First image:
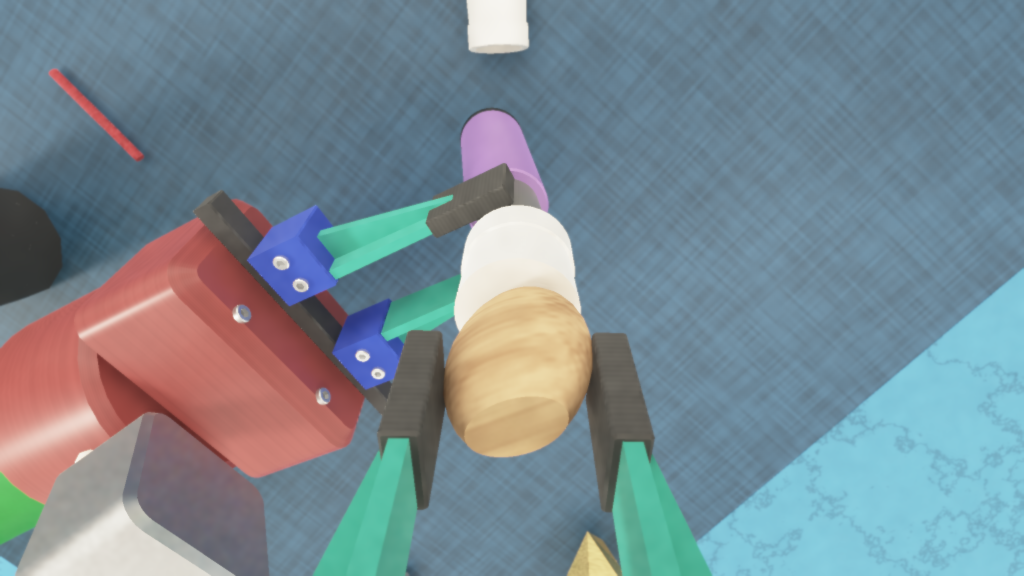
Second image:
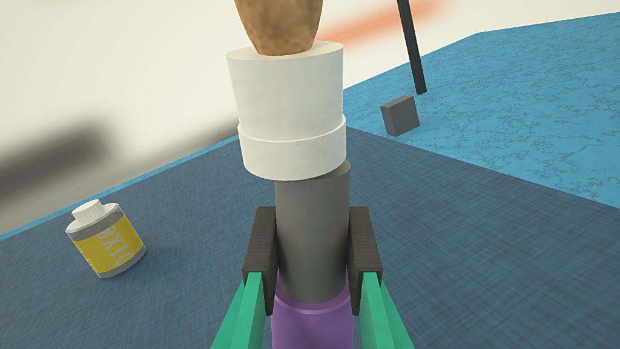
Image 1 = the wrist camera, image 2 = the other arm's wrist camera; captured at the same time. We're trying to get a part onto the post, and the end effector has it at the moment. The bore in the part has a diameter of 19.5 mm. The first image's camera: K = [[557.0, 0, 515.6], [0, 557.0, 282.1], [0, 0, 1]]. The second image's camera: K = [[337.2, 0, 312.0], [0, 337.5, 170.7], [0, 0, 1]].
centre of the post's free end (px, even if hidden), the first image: (520, 267)
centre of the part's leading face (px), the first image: (518, 254)
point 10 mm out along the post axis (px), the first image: (525, 289)
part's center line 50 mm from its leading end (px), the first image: (516, 406)
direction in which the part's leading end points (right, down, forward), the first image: [0.01, -0.51, 0.86]
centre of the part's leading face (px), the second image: (295, 156)
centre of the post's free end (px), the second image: (312, 164)
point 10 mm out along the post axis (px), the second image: (312, 123)
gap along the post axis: 2 mm
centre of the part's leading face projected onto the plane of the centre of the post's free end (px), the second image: (295, 162)
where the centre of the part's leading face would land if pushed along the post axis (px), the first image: (517, 251)

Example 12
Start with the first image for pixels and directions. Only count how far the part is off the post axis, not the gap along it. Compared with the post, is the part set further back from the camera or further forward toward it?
Further forward

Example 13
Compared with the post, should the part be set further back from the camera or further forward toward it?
Further back

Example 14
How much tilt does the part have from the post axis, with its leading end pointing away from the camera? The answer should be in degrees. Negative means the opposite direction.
2

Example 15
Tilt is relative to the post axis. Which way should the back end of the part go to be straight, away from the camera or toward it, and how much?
Away from the camera, 2 degrees.

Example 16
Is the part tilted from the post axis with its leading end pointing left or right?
right

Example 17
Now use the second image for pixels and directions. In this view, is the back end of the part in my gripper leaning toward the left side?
Yes

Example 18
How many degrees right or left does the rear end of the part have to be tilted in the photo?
4° right.

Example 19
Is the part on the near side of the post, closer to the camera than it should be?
No

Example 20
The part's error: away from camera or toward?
Away from the camera.
